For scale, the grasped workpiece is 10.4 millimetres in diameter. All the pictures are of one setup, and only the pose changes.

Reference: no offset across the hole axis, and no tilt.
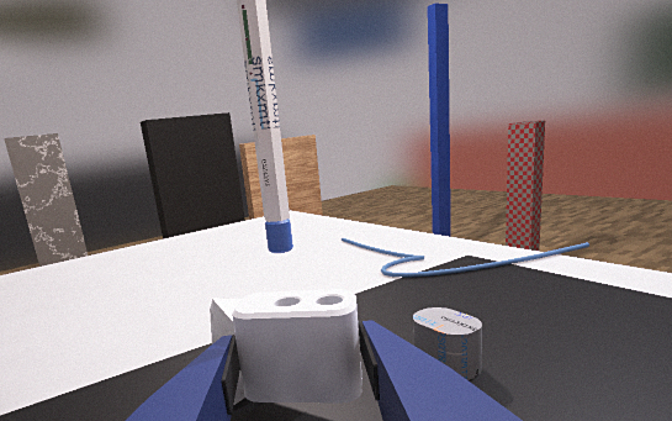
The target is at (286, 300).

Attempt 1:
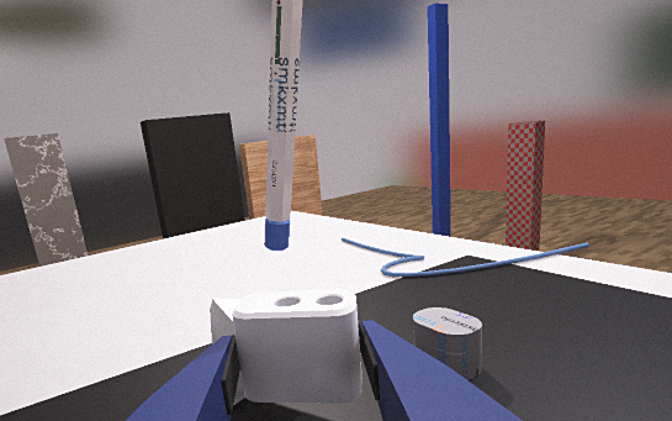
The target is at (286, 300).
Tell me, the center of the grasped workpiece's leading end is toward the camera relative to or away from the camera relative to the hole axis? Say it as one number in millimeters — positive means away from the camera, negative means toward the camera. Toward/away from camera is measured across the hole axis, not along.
5.6
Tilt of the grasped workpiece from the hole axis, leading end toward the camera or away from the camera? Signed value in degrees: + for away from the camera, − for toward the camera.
9

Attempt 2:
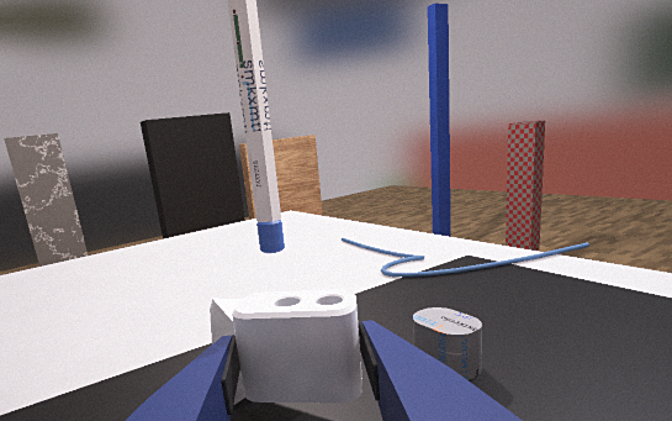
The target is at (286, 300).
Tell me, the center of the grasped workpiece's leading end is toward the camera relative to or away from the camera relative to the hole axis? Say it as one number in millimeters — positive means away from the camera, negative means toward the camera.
3.0
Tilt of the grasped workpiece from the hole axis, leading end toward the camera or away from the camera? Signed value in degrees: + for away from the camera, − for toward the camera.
0

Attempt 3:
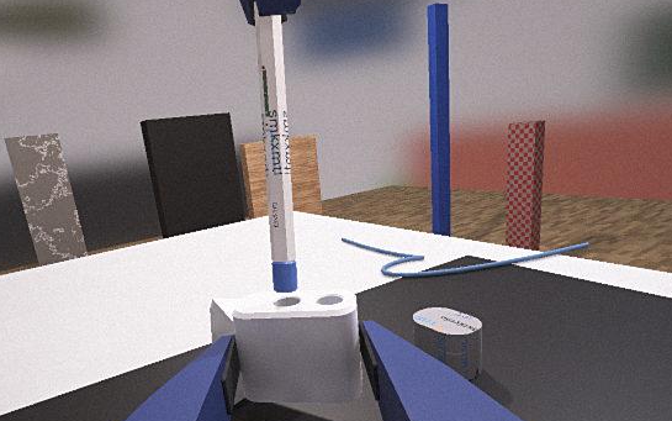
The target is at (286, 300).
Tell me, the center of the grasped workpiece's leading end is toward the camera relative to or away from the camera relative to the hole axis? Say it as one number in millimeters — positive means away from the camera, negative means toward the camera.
0.0
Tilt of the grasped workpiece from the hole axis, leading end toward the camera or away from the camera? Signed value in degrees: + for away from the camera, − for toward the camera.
-9

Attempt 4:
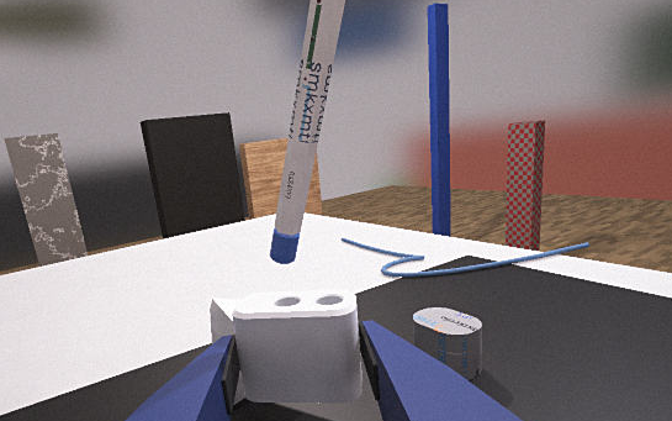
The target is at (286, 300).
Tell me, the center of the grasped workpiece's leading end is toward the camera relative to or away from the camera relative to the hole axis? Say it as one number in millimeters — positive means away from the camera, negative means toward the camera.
-5.5
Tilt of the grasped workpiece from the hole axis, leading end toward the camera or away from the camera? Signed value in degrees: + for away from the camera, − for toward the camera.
14

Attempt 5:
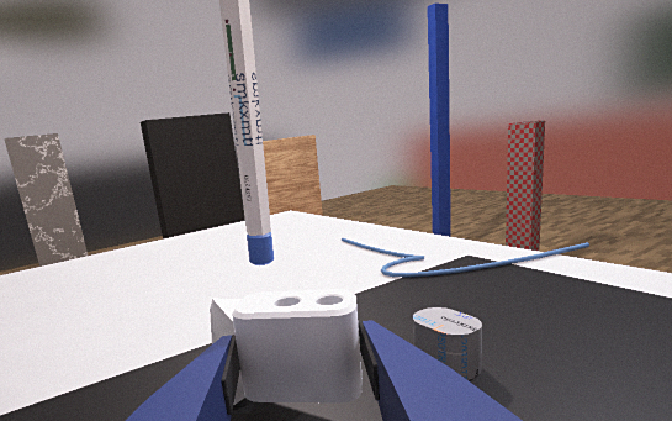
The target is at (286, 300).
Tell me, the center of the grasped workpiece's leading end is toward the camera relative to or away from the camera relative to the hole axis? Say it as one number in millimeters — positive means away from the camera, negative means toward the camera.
3.0
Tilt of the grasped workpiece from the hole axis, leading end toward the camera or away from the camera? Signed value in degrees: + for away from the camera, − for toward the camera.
6

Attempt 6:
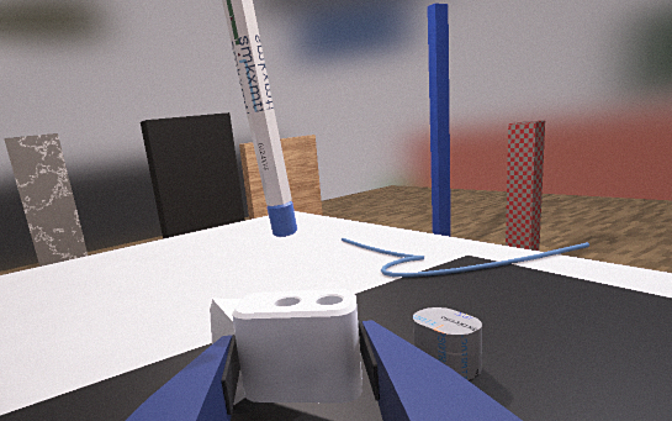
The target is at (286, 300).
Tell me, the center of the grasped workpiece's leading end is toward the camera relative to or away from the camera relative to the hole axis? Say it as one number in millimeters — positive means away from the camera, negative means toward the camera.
0.0
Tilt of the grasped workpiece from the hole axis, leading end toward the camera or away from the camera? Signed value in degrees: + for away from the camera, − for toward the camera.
4

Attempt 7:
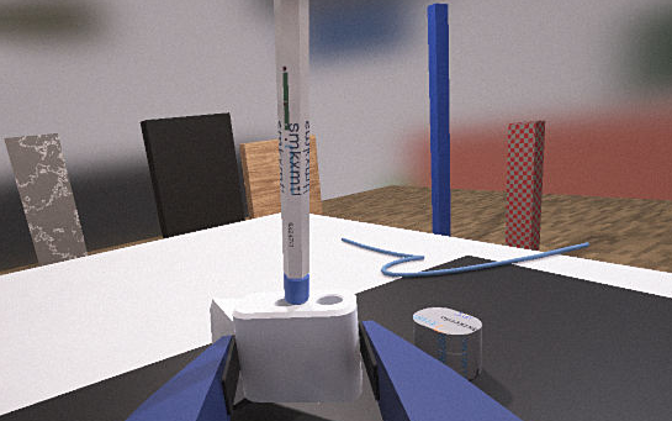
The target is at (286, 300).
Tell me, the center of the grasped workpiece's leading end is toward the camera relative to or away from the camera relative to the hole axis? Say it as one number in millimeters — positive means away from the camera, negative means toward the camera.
-2.5
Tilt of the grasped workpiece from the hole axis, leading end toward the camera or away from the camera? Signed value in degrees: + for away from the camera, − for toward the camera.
15
